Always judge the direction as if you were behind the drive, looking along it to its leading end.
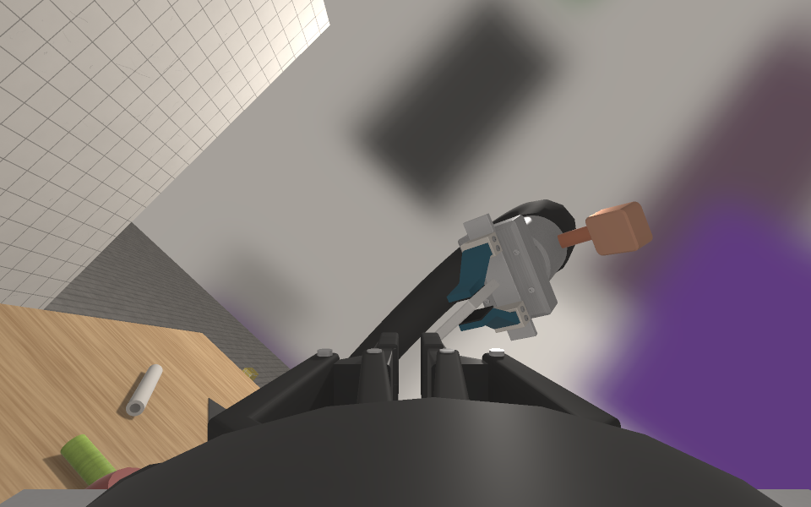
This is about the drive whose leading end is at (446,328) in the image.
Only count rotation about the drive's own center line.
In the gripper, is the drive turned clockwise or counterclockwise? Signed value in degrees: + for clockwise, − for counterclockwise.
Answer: 25
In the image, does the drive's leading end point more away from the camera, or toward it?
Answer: Toward
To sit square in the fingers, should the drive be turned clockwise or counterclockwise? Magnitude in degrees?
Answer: 25 deg counterclockwise
